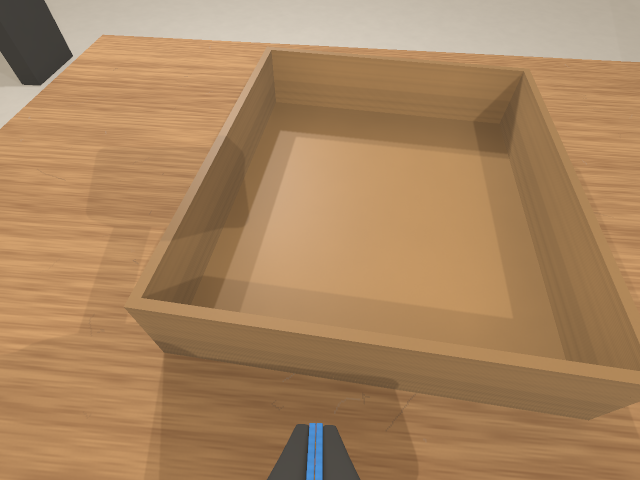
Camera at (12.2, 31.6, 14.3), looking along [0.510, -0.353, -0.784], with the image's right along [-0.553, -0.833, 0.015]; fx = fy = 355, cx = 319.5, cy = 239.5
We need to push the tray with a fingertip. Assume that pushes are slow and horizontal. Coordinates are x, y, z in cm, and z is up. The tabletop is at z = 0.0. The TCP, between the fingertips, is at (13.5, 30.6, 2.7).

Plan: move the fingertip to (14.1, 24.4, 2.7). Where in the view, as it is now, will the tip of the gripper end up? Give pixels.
(454, 321)

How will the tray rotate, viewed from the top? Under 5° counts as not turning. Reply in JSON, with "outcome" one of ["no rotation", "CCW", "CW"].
{"outcome": "CCW"}

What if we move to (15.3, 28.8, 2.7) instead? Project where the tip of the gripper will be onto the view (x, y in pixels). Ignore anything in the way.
(331, 361)

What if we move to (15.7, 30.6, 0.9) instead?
(282, 398)

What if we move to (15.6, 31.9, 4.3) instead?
(232, 395)

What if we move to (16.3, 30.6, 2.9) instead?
(267, 364)
